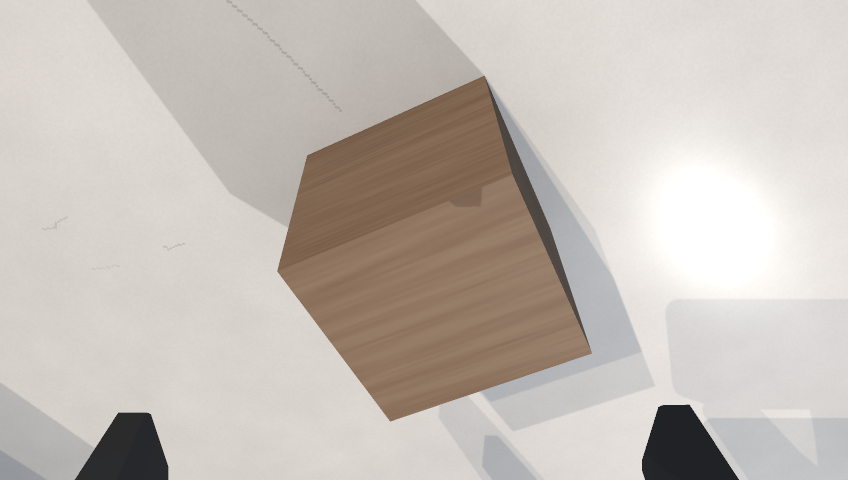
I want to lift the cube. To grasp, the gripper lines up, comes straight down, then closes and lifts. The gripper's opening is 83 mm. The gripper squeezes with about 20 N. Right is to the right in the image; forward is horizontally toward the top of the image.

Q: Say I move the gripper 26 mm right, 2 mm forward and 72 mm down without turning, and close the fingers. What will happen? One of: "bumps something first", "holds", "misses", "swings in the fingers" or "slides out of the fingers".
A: bumps something first

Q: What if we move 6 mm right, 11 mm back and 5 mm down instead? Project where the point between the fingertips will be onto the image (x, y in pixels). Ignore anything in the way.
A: (438, 454)

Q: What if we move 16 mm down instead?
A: (406, 369)
